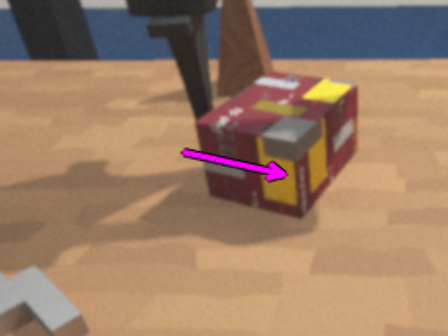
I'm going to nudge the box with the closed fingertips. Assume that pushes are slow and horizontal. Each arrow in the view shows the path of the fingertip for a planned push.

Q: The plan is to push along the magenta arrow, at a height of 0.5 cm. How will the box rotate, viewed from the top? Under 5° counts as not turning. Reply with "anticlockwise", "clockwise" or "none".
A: anticlockwise
